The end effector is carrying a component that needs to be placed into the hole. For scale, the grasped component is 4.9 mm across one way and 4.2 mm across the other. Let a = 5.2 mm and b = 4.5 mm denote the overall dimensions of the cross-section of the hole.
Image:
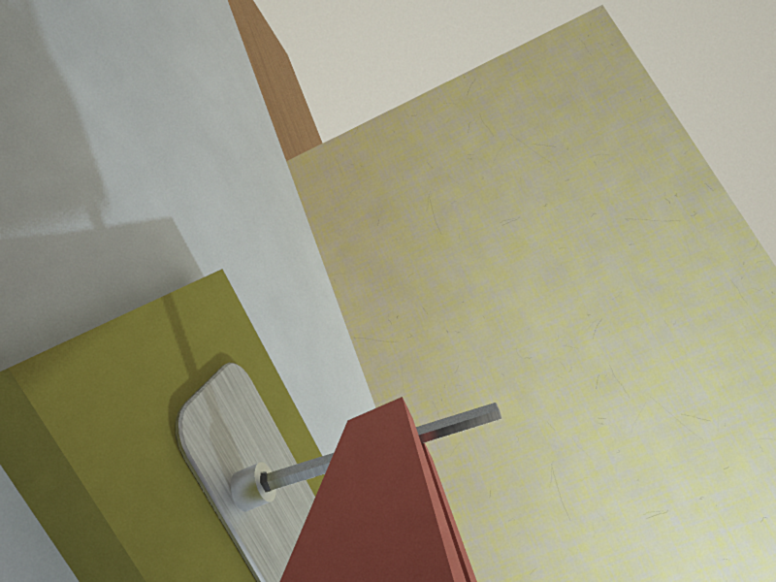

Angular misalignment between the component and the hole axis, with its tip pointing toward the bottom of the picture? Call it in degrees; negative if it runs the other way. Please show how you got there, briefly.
Tip at (269, 481)
50 mm back along its center line: (457, 423)
If it were straight, that would be at (451, 408)
The difference has a component of 16.7 px toward the bottom of the picture
At about 4.22 px/mm, that's 16.7 / 4.22 = 4.0 mm
Its back end leans asin(4.0 / 50) = 5° that way, so its tip points toward the top of the picture
So: -5
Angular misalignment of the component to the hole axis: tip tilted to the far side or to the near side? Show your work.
If it were straight, the component would be seen about 63° from end-on
It's seen about 70° from end-on
Its back end leans 70 - 63 = 7° to the far side, so its tip points to the near side
So: near side
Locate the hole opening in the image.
(265, 481)
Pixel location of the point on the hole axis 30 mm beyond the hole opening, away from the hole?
(373, 438)
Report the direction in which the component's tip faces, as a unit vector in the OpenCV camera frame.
[-0.95, 0.30, 0.03]
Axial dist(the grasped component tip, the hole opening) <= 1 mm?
yes
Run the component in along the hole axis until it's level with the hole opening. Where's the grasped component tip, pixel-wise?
(268, 482)
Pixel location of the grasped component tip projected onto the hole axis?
(267, 481)
